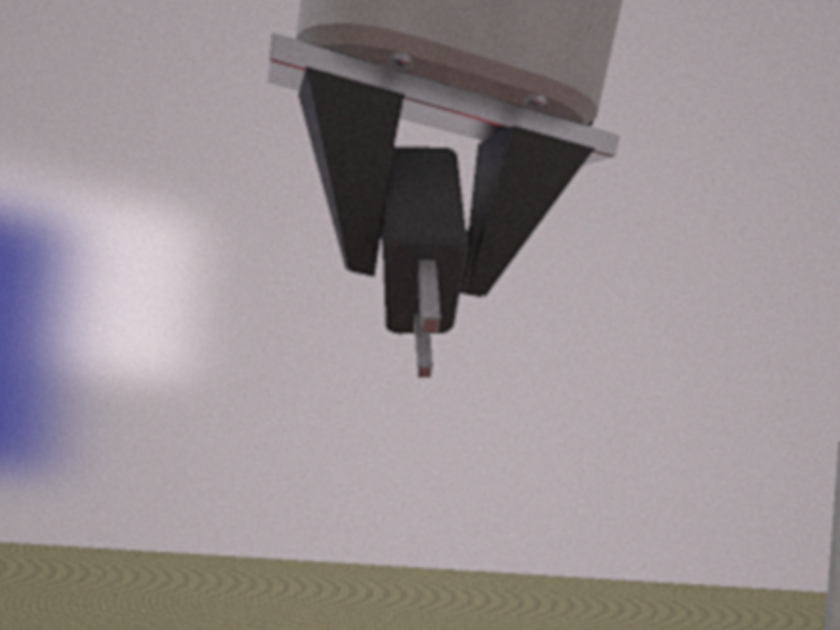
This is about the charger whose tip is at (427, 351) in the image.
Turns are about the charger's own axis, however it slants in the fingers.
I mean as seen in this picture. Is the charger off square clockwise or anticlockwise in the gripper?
anticlockwise
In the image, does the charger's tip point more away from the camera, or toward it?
toward
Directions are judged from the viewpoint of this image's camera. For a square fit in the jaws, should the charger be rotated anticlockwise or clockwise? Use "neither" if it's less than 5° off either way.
clockwise
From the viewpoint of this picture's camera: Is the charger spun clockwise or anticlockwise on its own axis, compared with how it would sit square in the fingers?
anticlockwise
